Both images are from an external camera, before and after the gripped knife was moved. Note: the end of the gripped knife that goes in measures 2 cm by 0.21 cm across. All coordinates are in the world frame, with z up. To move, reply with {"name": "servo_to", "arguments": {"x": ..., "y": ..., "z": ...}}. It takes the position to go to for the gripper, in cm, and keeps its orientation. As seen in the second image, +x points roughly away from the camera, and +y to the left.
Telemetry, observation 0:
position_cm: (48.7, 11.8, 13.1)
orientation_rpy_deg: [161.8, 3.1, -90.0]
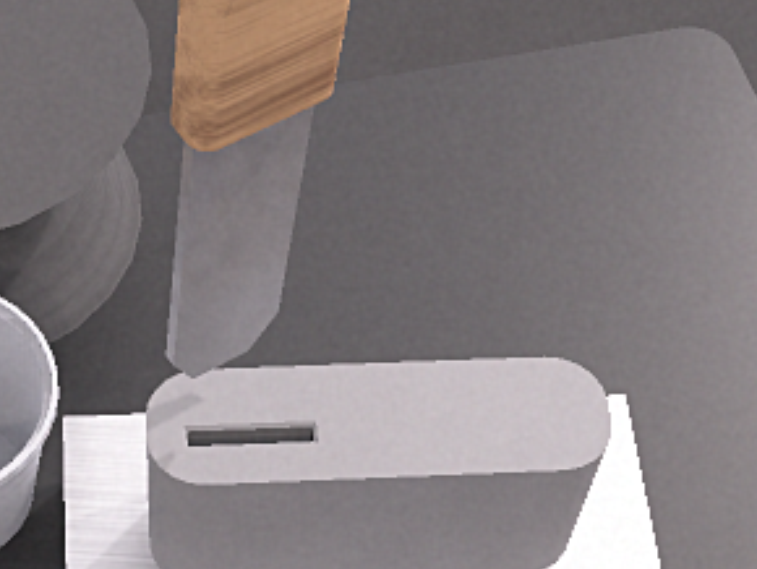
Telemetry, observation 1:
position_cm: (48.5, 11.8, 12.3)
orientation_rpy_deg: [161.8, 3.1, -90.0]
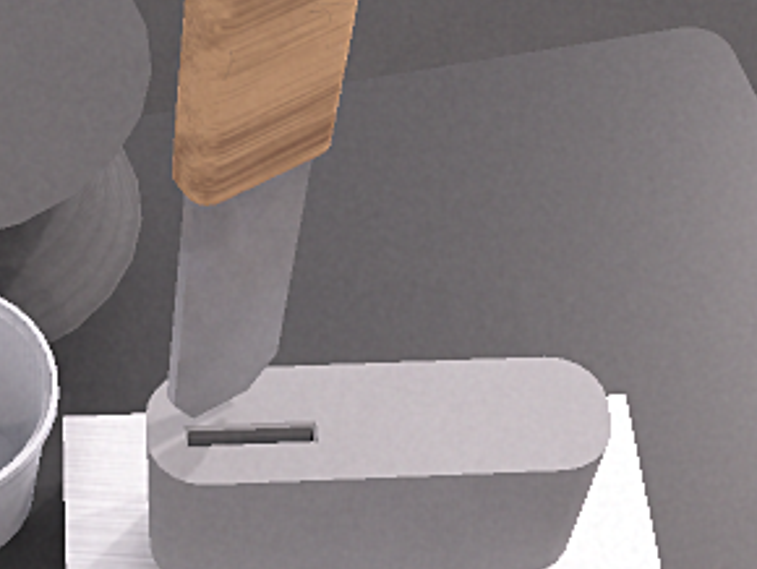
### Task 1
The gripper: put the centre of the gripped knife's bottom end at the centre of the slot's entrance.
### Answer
{"name": "servo_to", "arguments": {"x": 48.1, "y": 11.3, "z": 12.0}}
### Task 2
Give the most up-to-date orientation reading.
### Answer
[161.8, 3.1, -90.0]
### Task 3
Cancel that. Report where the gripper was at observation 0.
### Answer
(48.7, 11.8, 13.1)
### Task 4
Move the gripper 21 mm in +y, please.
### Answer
{"name": "servo_to", "arguments": {"x": 48.5, "y": 13.9, "z": 12.3}}
